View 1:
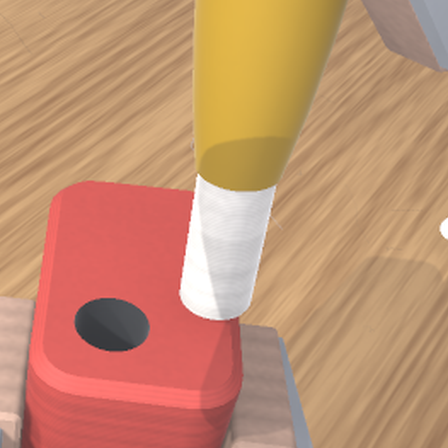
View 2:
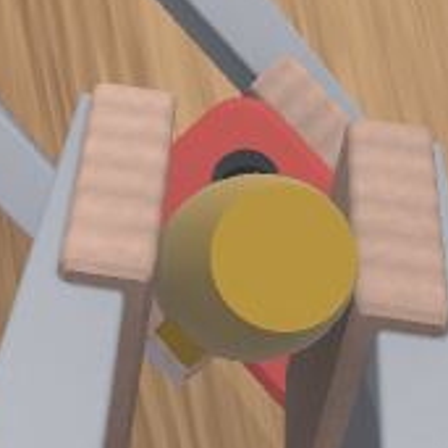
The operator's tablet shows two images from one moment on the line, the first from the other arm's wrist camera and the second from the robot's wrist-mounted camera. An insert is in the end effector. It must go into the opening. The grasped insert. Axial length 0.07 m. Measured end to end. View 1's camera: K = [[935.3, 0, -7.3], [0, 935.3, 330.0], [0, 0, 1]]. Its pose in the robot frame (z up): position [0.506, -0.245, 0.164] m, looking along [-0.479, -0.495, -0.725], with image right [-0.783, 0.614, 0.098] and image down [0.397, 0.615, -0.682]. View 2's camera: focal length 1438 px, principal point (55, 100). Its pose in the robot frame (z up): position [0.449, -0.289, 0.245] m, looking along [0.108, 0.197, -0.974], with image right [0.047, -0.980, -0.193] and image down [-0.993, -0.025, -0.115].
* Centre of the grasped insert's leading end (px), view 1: (214, 298)
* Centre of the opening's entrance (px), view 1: (112, 324)
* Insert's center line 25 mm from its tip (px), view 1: (262, 38)
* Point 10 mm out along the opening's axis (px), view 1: (126, 238)
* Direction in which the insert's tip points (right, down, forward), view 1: [0.01, 0.75, 0.66]
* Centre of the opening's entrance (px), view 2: (245, 183)
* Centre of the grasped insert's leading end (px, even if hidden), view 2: (205, 282)
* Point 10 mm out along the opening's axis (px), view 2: (244, 172)
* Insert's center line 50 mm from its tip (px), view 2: (249, 268)
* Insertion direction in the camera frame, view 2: [0.14, 0.16, 0.98]
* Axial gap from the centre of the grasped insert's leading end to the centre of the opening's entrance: 0.4 mm
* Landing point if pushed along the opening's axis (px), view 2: (205, 282)
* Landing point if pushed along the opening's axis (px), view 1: (213, 301)

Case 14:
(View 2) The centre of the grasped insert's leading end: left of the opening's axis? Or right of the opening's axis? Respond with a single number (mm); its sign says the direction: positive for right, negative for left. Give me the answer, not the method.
-4.0

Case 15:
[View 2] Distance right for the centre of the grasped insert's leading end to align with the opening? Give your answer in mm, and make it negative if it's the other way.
4.0

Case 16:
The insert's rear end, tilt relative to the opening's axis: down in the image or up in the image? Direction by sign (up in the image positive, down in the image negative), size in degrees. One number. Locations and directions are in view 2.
-1

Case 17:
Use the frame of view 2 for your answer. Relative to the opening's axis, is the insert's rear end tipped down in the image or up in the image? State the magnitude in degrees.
Down, 1°

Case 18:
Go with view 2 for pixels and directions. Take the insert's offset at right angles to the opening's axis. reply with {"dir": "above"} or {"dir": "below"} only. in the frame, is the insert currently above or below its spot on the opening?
{"dir": "below"}

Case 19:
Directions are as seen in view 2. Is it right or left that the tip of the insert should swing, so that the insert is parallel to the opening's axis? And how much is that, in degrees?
Right, 5°

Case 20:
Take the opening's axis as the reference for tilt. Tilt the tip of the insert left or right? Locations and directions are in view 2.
Right
